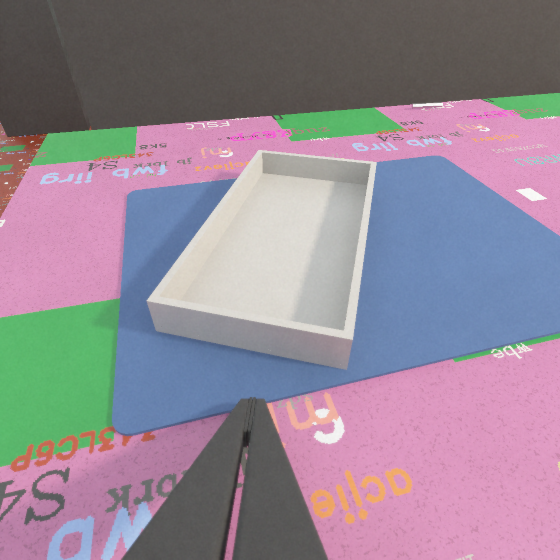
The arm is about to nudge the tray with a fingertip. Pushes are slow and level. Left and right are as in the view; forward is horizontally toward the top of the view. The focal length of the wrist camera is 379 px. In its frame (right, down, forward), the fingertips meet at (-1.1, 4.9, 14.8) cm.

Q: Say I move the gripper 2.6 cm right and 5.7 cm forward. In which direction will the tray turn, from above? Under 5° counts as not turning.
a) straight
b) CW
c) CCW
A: c
